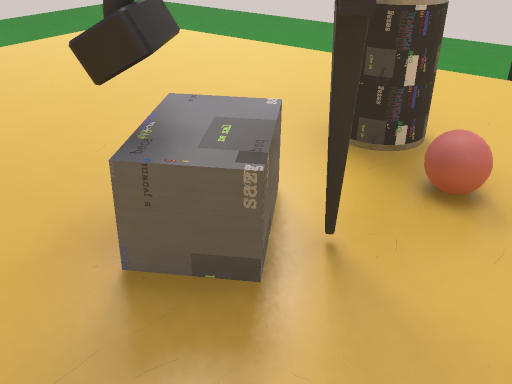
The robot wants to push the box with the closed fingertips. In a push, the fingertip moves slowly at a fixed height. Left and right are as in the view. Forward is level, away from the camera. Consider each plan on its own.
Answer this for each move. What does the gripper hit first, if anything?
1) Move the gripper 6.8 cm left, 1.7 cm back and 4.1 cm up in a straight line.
The box
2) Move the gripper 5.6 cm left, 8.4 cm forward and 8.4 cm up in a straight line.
The box
